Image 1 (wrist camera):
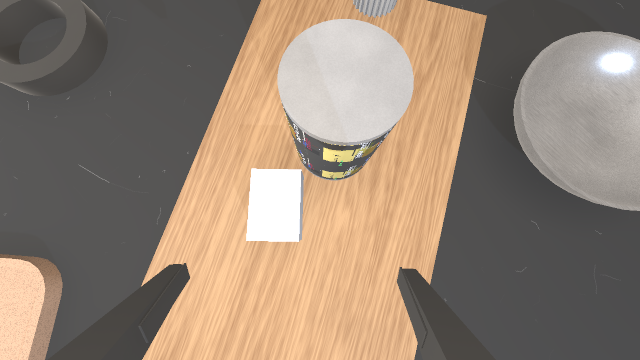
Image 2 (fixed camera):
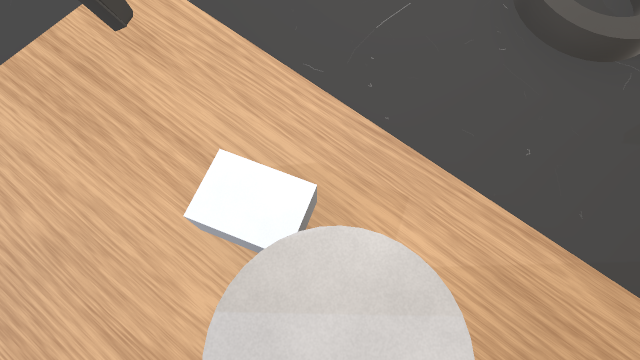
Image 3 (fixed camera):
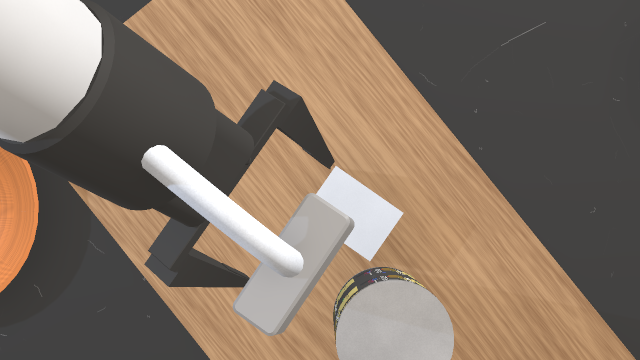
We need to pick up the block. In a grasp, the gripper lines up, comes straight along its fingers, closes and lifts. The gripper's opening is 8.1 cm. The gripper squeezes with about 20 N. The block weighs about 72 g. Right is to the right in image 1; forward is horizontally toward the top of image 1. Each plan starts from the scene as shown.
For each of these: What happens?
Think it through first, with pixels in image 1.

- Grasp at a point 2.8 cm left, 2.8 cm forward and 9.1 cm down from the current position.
Open fingertips: (220, 209) and (322, 211)
Their height above the table: 3.8 cm
Way in: clear.
Between the pads: nothing. They close 0.5 cm short of it.
Answer: The fingers miss it, and close on air.

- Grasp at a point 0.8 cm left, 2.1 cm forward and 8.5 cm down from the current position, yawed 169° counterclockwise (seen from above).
Open fingertips: (244, 209) and (347, 231)
Their height above the table: 4.4 cm
Way in: a finger hits the can at (383, 132).
Answer: A finger hits the can on the way in.
